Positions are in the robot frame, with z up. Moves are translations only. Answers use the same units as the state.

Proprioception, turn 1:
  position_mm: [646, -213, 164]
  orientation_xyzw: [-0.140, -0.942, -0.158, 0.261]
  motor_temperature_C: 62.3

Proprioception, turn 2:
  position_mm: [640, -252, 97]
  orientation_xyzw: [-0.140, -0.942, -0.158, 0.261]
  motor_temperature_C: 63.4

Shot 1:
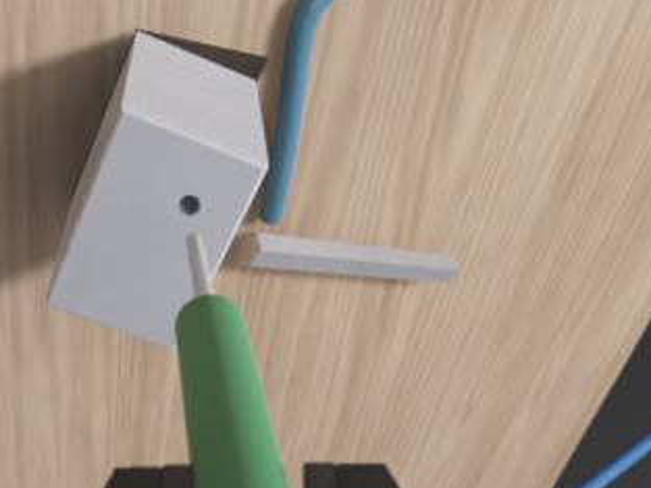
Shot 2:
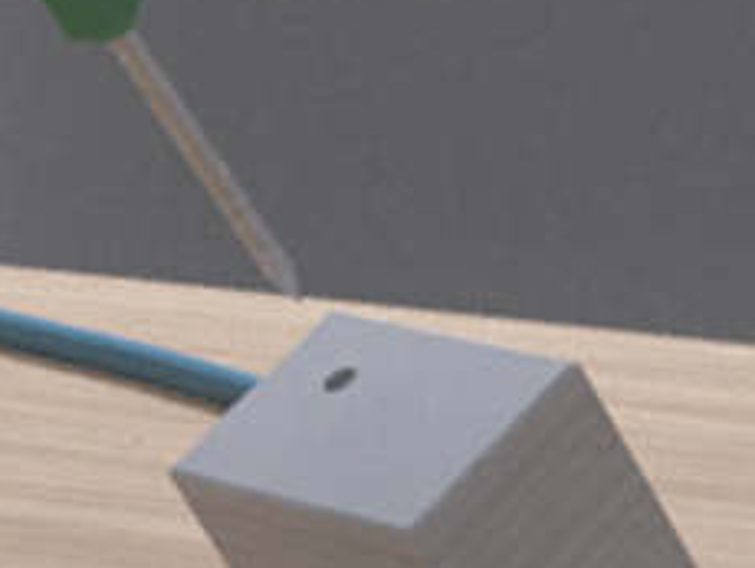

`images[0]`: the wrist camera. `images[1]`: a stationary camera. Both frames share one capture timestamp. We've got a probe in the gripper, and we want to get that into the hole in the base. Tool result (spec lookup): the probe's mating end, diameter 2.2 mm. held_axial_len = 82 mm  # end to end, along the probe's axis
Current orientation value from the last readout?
[-0.140, -0.942, -0.158, 0.261]

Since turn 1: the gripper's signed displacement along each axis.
[-6, -39, -67]
